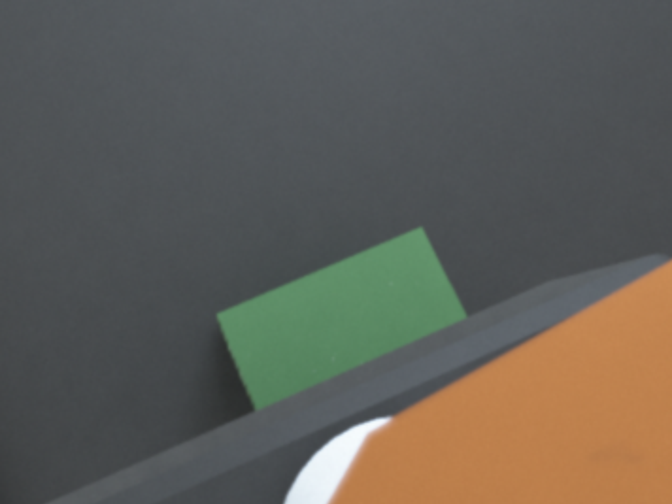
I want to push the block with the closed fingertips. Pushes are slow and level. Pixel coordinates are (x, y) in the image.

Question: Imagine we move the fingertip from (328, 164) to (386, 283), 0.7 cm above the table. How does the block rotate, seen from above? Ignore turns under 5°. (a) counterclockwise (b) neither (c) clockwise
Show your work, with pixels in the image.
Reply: In the image, it goes mostly down.
The center of mass is at (334, 328). Projected to the push's height, it's at (328, 330).
The push's line passes right of the center of mass.
Pushing down, right of the center of mass, turns it clockwise.
Answer: c
